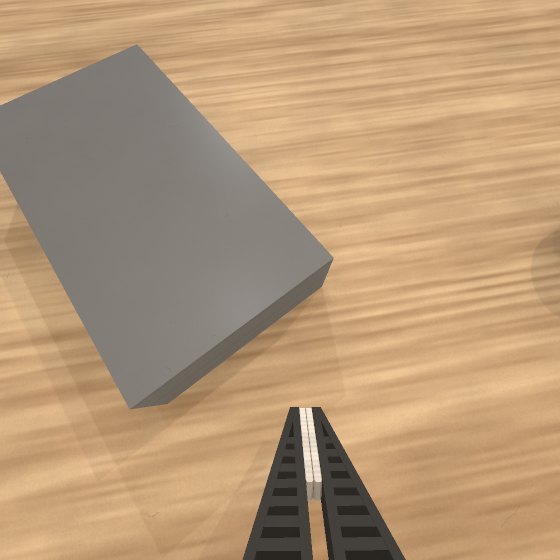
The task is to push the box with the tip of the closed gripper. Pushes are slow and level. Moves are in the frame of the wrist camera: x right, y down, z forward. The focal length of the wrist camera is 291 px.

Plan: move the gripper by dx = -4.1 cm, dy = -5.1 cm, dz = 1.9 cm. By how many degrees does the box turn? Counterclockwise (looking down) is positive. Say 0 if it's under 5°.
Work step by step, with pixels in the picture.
The push goes from (305, 415) to (214, 288).
In the picture, it goes mostly up.
The center of mass is at (150, 204).
The push's line passes through the center of mass.
Pushing up, through the center of mass, slides it with almost no turn.
Answer: 0
